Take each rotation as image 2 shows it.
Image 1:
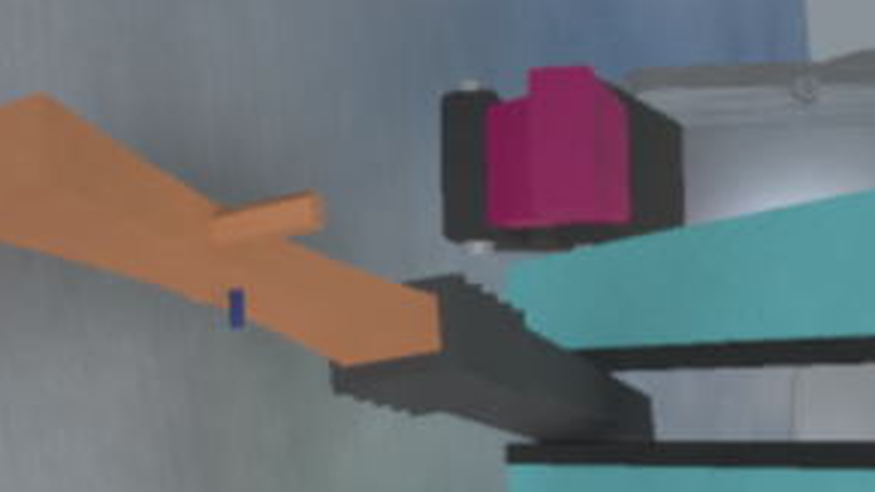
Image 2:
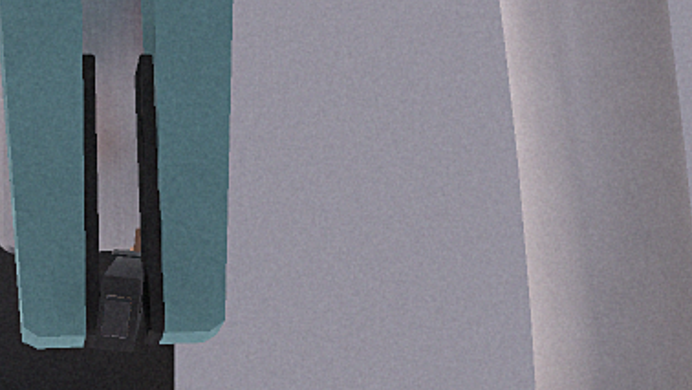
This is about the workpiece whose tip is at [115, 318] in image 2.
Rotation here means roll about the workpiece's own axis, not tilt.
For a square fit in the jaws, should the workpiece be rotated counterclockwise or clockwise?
Counterclockwise

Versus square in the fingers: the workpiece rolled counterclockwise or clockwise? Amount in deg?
Clockwise, 7.1°

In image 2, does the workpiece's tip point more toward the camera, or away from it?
Toward
